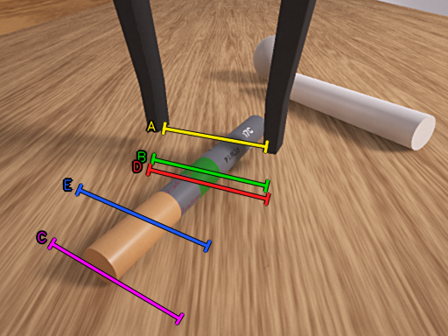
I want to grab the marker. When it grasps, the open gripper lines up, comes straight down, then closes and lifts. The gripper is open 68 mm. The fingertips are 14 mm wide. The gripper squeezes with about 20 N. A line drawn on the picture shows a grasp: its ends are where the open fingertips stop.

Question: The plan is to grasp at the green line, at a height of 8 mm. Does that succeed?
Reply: Yes.
